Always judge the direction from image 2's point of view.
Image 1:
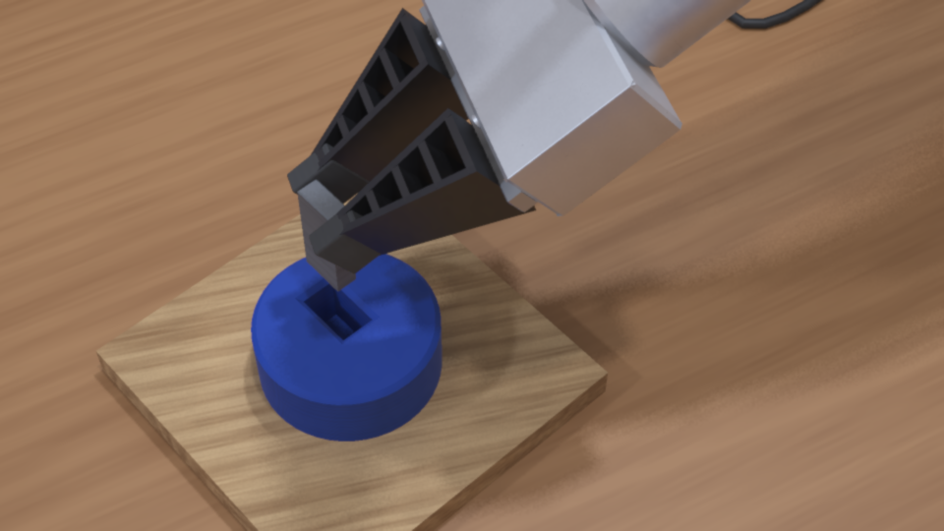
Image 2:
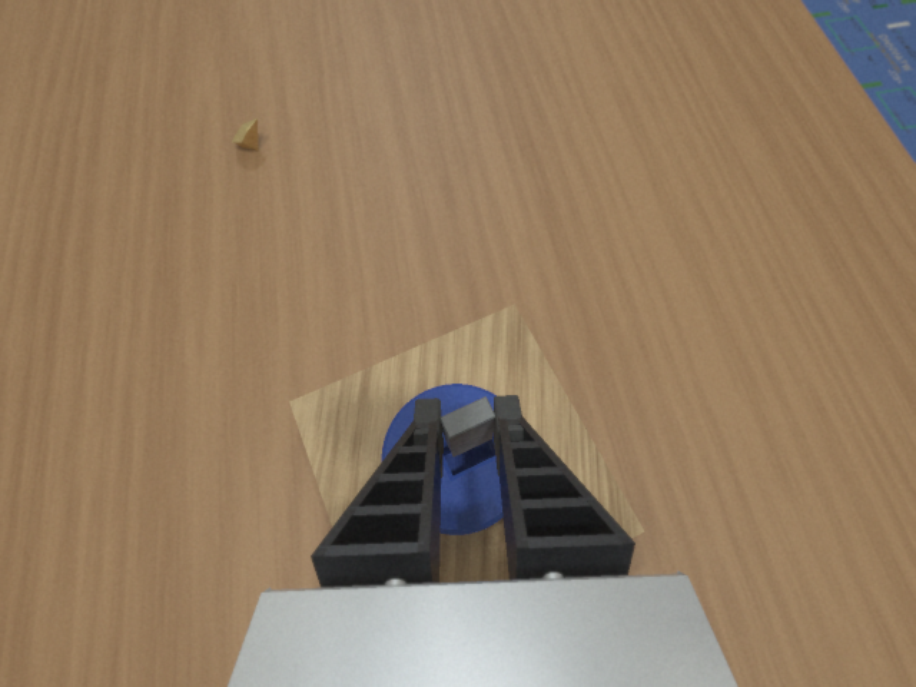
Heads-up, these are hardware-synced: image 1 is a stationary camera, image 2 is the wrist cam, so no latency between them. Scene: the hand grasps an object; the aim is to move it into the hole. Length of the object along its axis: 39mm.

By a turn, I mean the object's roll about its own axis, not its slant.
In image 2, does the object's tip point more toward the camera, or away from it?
away
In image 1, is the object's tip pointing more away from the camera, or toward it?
away
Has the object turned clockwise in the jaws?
no
